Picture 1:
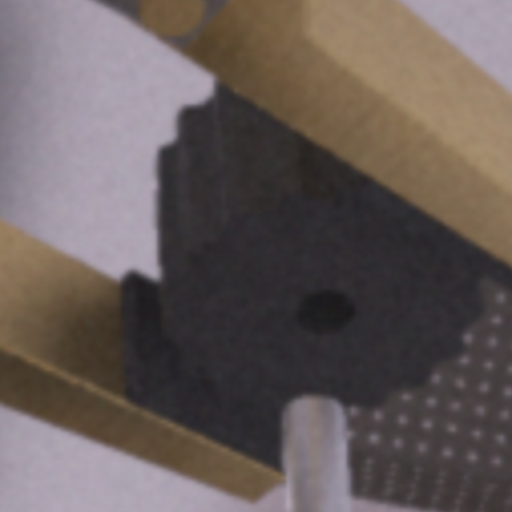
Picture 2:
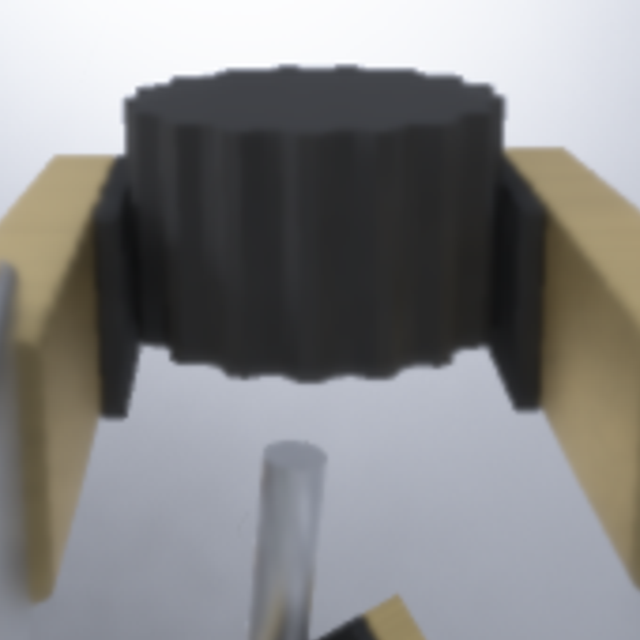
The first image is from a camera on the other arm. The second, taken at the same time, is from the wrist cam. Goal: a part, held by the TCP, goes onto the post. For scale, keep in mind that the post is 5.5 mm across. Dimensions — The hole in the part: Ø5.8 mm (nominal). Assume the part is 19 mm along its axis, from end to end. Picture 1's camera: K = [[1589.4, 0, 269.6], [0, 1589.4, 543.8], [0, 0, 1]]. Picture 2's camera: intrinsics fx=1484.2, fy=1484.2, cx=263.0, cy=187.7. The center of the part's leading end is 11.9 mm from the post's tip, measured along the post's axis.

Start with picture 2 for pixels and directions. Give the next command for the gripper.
Swing the part's rear end 5.6 deg right, pivoting on its leading end. Move the part 1 mm left and 2 mm closer to the camera. Then slide it straight on.
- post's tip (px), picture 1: (312, 414)
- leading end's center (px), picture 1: (324, 312)
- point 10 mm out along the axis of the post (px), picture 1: (307, 325)
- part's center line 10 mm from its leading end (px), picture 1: (314, 238)
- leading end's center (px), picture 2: (314, 316)
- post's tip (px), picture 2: (295, 454)
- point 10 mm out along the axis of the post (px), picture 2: (305, 344)
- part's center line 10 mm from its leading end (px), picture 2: (313, 200)
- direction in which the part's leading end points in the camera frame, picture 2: [0.01, 0.97, 0.24]
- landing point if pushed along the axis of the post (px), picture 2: (301, 446)
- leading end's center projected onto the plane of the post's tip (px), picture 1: (331, 417)
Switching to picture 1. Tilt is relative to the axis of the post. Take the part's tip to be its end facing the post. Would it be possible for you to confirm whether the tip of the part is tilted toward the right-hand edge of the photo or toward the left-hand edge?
It is tilted toward the right-hand edge.
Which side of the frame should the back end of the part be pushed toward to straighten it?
Right
